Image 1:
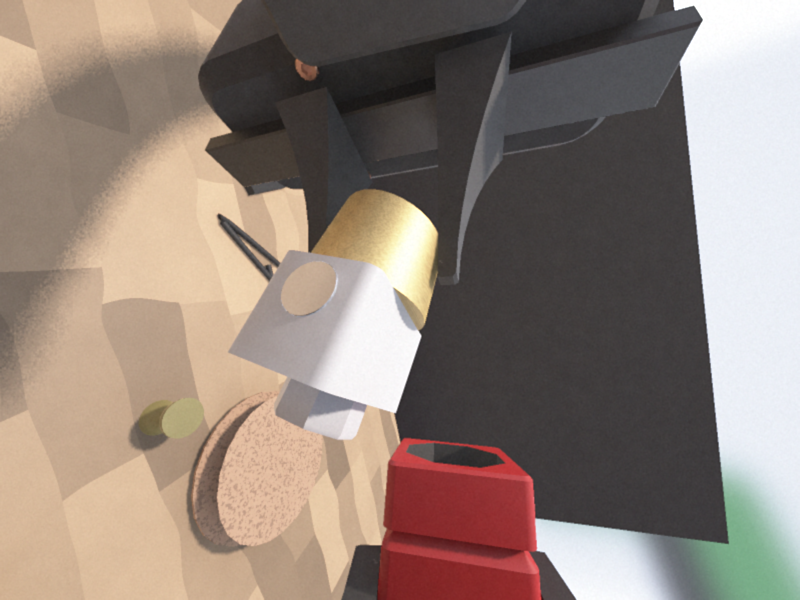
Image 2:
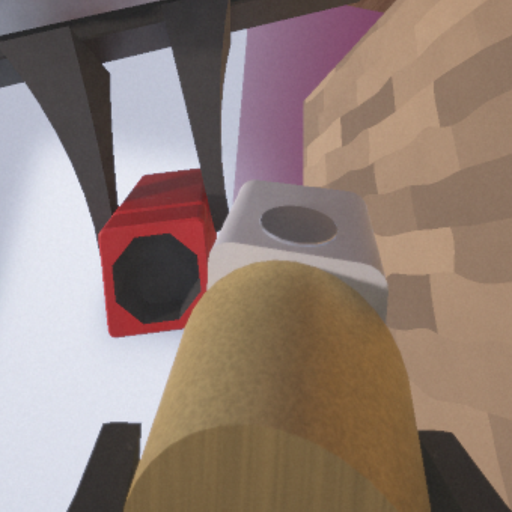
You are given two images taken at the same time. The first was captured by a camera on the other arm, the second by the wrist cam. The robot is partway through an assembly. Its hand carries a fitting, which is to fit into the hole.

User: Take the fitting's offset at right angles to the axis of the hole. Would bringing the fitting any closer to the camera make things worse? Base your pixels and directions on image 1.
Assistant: No
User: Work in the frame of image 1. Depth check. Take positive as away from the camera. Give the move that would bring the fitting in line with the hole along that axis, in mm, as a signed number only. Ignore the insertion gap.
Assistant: -3.8
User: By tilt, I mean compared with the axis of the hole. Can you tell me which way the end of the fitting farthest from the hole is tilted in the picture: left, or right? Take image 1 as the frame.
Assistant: Right
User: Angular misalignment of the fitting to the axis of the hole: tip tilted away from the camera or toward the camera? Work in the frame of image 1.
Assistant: Toward
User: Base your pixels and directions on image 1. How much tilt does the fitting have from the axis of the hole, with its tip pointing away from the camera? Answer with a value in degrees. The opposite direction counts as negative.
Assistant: -2.8
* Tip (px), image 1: [312, 424]
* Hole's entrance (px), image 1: [453, 453]
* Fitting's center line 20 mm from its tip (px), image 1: [361, 313]
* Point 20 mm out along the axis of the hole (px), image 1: [454, 321]
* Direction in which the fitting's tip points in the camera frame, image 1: [-0.34, 0.87, -0.35]
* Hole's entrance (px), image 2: [156, 278]
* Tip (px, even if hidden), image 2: [298, 265]
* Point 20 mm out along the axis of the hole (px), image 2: [127, 372]
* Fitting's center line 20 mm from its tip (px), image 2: [288, 376]
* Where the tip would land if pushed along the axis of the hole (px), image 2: [295, 259]
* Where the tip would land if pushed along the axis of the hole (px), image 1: [310, 437]
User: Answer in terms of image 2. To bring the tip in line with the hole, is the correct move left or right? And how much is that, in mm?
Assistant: Left, 22.1 mm
